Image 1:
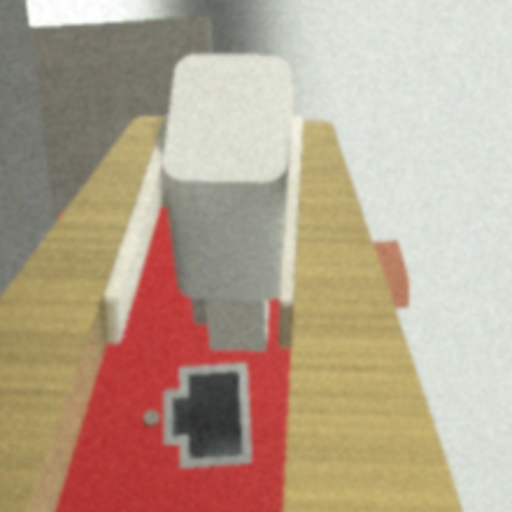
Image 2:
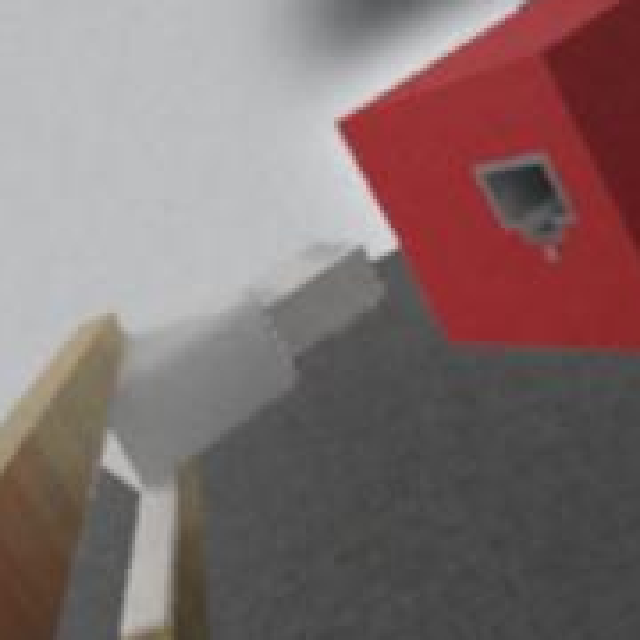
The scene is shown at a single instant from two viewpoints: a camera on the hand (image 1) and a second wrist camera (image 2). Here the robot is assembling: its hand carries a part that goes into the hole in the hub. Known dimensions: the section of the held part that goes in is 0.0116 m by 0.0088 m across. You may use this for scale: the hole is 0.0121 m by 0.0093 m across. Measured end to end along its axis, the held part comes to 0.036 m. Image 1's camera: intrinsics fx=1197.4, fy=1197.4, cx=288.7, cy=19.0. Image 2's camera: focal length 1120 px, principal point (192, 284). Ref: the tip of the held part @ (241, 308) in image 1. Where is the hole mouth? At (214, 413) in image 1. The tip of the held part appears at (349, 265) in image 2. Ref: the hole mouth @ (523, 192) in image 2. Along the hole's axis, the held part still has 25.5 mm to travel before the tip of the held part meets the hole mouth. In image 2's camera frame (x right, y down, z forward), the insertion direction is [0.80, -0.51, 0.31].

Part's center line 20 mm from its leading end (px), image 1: (235, 210)
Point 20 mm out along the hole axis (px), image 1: (206, 339)
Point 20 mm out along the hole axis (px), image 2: (405, 274)
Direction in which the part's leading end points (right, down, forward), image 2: [0.80, -0.51, 0.30]
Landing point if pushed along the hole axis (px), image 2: (503, 161)
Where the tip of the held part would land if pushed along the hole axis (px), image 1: (248, 406)
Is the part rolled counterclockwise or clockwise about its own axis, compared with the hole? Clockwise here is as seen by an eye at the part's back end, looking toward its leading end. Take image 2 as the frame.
Clockwise
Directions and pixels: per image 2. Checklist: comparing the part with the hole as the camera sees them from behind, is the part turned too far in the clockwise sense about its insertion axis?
Yes
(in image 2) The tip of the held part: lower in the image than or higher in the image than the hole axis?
Higher
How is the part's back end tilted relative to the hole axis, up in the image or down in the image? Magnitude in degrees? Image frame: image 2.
0.3° up
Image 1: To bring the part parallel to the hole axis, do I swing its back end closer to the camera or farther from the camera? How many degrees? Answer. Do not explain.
0.8° closer
